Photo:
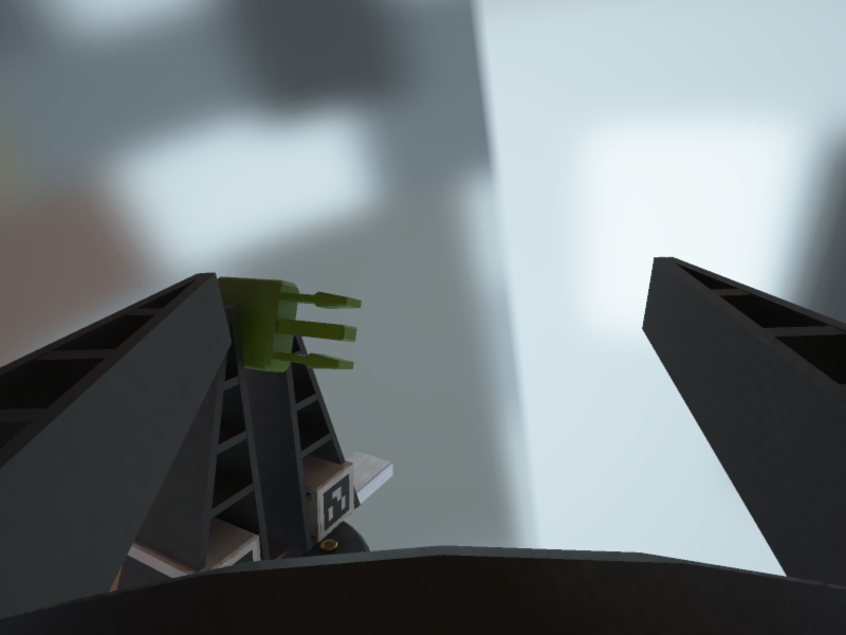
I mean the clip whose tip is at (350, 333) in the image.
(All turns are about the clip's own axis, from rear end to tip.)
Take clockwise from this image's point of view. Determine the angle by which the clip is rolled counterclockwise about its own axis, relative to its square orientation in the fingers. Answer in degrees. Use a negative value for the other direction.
-19

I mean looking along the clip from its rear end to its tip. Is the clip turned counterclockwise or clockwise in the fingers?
counterclockwise

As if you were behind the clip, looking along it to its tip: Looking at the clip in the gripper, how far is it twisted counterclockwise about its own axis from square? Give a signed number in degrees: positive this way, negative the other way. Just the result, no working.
19

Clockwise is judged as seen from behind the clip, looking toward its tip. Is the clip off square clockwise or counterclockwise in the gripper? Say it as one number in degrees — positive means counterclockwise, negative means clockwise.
19
